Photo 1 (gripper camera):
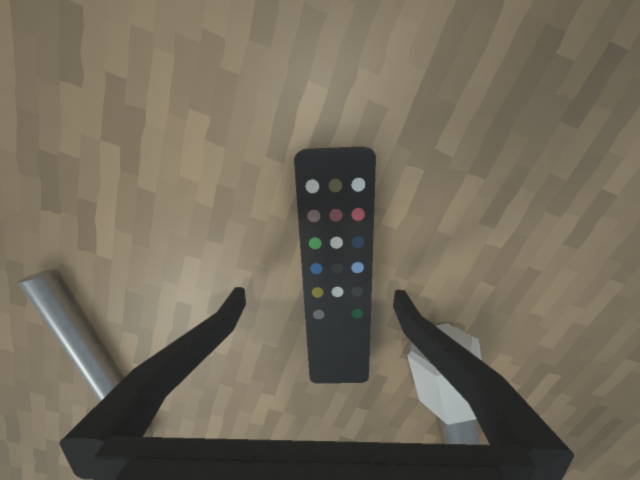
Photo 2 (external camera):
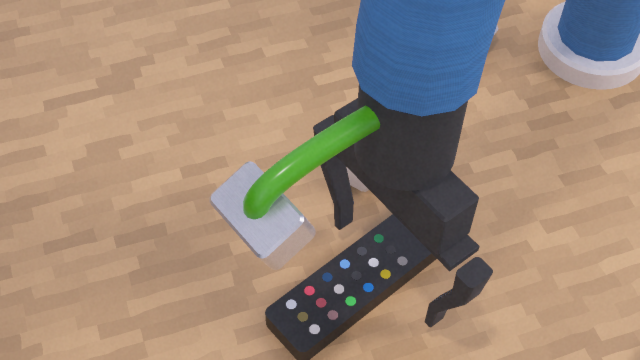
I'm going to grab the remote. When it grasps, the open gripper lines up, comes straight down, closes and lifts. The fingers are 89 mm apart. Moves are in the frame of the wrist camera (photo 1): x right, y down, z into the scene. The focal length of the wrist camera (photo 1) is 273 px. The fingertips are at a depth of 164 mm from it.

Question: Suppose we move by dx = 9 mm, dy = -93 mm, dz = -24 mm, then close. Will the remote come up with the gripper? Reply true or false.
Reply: false

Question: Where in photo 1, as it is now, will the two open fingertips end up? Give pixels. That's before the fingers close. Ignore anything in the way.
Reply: (251, 126) and (425, 127)

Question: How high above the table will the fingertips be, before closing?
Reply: 9 mm

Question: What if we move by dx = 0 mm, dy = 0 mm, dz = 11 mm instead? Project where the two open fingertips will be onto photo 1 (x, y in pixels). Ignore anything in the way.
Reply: (250, 293) and (388, 295)

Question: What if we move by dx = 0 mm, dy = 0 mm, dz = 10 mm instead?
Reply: (249, 293) and (389, 295)
